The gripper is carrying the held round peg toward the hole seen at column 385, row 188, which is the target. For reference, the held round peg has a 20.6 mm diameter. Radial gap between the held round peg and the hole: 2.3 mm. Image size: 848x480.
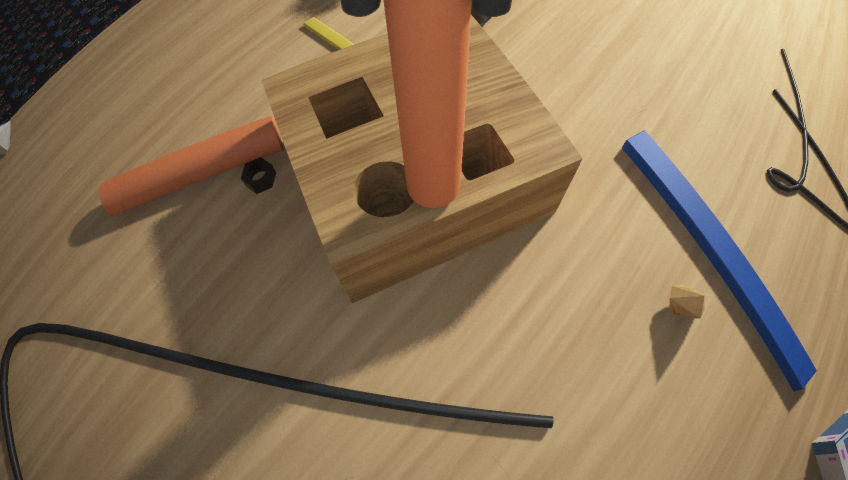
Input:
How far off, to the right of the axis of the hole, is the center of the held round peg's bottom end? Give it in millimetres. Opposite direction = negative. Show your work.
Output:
Tip at (433,184), hole at (385,188)
Gap along the axis ≈ 2.8 mm
Pushed straight in, it lands at (433,187)
Its miss has a component of 47.9 px right
Scale that way ≈ 2.57 px/mm
Offset = 47.9 / 2.57 = 18.6 mm
Answer: 18.6

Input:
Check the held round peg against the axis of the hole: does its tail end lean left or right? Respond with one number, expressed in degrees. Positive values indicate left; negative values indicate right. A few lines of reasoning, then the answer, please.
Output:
Tip at (433,184)
50 mm back along its center line: (430,99)
If it were straight, that would be at (434,99)
The difference has a component of 3.2 px left
At about 3.39 px/mm, that's 3.2 / 3.39 = 0.9 mm
Its tail end leans asin(0.9 / 50) = 1° that way, so its tip points right
Answer: 1

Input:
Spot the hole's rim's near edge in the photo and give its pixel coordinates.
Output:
(387,217)

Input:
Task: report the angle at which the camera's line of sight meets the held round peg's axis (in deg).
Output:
30°

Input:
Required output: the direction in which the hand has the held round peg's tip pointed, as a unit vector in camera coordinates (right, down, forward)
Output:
[0.03, 0.40, 0.92]
